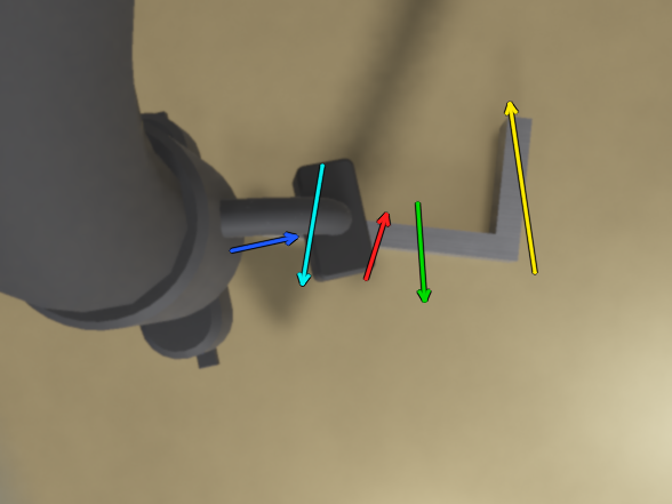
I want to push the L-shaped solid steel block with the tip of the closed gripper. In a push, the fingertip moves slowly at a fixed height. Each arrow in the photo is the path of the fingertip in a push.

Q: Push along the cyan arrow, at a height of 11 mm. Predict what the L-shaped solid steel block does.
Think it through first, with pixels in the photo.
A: The push goes from (322, 165) to (302, 283).
In the photo, it goes mostly down.
The center of mass is at (418, 219).
The push's line passes left of the center of mass.
Pushing down, left of the center of mass, turns it counterclockwise.
Answer: It slides, and turns counterclockwise by about 25° (seen from above).
